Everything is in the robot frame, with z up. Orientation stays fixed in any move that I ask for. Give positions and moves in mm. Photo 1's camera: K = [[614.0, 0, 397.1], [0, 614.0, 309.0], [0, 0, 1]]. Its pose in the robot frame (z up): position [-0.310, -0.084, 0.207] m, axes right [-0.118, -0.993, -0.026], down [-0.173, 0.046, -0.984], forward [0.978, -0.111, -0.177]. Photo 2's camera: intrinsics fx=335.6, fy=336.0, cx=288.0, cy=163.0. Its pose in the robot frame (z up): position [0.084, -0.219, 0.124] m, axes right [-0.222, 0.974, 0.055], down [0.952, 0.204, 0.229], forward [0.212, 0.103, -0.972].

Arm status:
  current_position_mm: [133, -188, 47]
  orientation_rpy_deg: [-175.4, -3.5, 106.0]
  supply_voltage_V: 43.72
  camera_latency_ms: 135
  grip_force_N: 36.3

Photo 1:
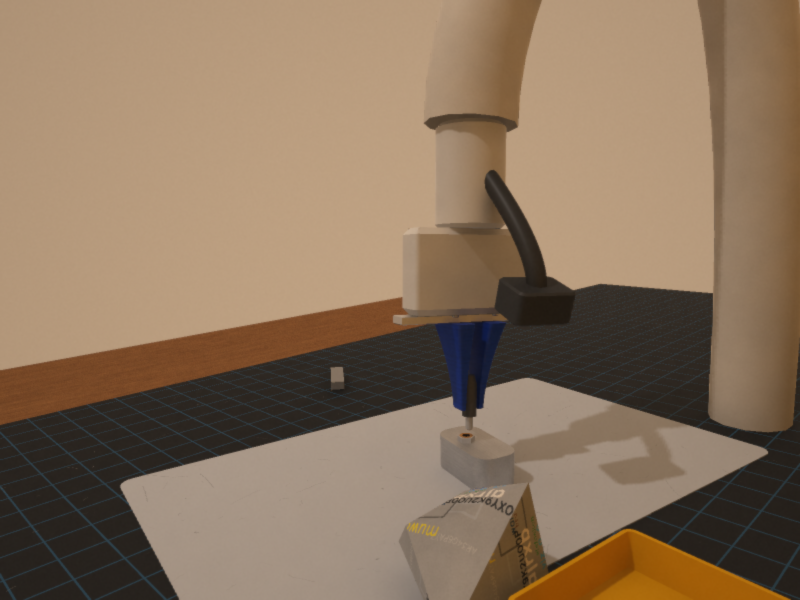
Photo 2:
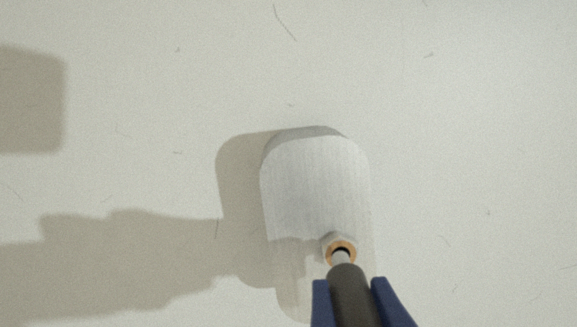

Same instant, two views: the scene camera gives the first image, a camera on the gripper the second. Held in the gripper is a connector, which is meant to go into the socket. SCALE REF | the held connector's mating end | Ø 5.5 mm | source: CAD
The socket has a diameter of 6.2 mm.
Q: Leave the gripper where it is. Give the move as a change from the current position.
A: [0, 0, 0]
